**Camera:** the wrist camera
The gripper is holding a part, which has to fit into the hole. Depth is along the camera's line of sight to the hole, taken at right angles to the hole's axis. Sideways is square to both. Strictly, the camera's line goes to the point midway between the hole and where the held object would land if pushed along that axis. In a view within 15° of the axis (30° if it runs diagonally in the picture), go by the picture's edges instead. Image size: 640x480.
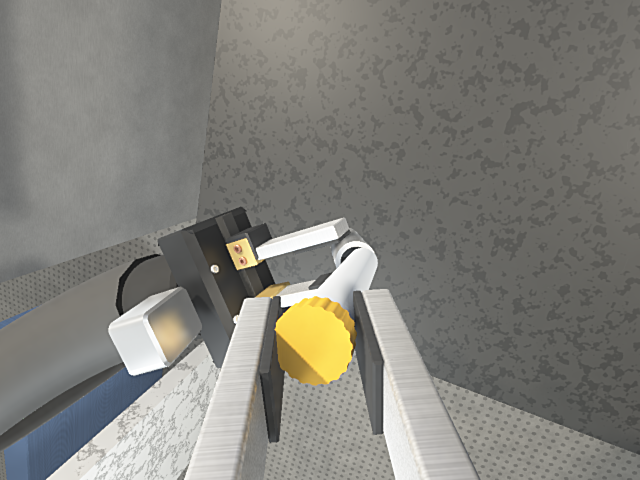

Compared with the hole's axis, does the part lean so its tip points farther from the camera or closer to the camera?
Farther
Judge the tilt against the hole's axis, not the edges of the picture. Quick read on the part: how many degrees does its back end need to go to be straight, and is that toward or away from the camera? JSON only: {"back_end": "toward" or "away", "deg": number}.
{"back_end": "away", "deg": 10.2}
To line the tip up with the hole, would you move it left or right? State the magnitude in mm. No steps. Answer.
3.0 mm left
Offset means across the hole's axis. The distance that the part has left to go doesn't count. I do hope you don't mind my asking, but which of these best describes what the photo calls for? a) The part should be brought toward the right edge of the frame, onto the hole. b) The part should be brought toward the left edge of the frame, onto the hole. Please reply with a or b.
b
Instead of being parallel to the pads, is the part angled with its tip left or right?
Right
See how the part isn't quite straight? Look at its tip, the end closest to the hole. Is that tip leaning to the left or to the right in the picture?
Right
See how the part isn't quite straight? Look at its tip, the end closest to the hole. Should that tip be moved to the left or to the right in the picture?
Left
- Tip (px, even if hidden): (363, 262)
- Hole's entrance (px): (355, 261)
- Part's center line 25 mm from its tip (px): (356, 272)
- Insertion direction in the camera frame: [-0.03, -0.17, 0.99]
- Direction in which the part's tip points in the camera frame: [0.23, -0.12, 0.97]
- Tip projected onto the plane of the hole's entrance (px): (362, 260)
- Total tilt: 15.1°
